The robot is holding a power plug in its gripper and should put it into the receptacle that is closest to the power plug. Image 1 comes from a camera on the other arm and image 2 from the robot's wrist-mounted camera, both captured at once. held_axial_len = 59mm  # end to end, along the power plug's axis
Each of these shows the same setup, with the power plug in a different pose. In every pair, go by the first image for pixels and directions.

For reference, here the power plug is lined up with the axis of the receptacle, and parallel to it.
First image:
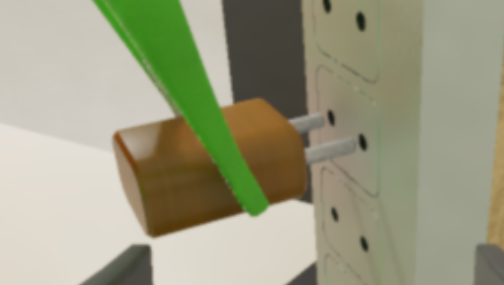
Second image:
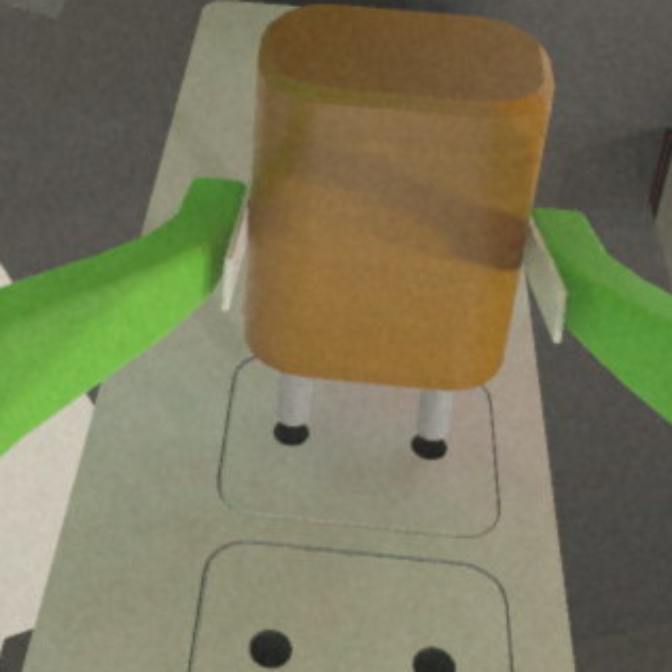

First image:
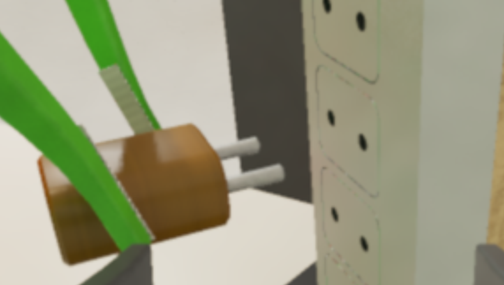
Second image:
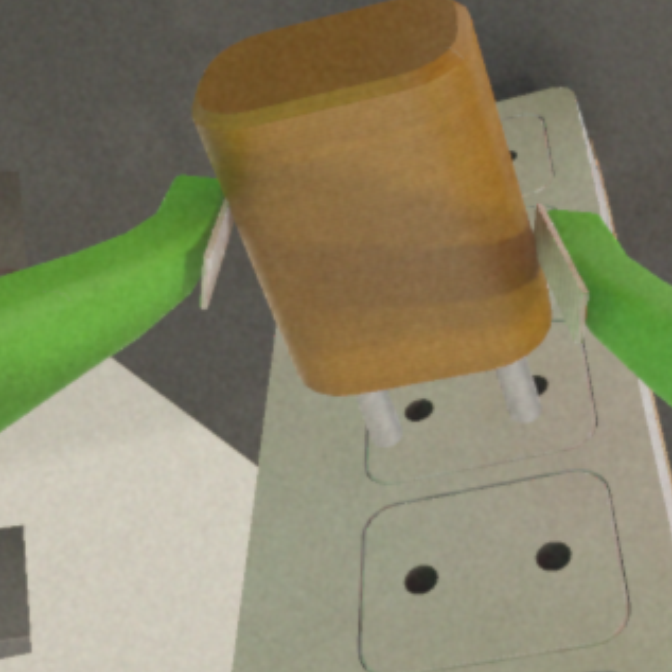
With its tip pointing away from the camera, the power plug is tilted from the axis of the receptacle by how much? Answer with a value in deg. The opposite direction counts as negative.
-2
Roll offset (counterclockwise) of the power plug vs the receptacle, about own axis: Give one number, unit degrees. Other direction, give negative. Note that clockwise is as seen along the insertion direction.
0
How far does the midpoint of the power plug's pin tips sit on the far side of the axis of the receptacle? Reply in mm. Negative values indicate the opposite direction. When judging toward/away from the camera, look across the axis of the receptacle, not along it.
4
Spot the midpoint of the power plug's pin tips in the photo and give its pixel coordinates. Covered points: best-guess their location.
[269, 157]
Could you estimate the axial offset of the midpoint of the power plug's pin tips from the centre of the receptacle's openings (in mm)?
23 mm

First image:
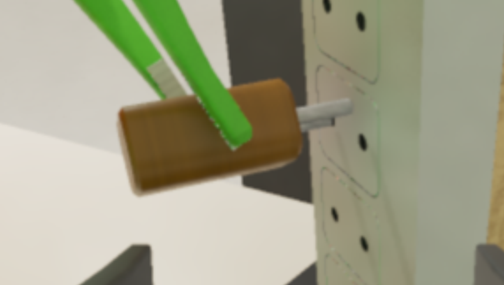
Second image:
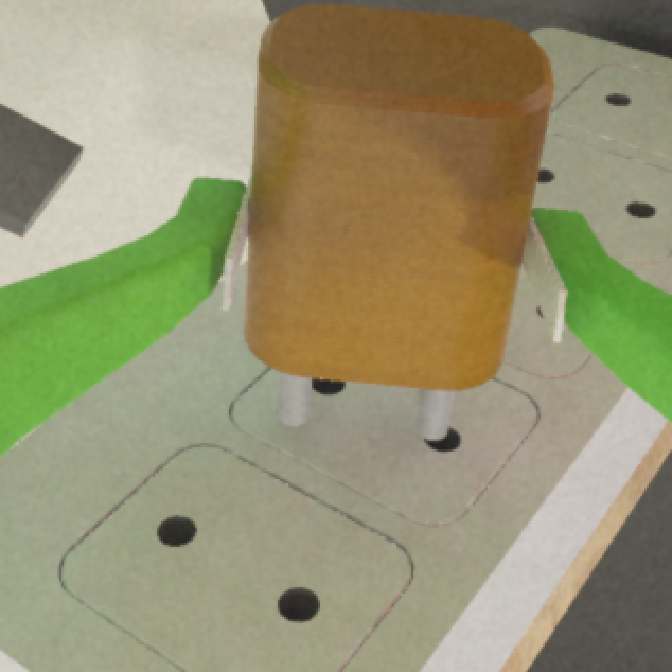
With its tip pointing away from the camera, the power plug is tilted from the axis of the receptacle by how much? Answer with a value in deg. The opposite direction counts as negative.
-5
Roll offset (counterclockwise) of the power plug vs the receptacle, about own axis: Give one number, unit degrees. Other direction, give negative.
32
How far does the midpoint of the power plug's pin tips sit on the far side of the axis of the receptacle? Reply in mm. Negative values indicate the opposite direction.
-3
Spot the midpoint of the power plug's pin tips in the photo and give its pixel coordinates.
[340, 112]
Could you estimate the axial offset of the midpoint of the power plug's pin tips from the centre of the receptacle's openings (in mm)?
2 mm
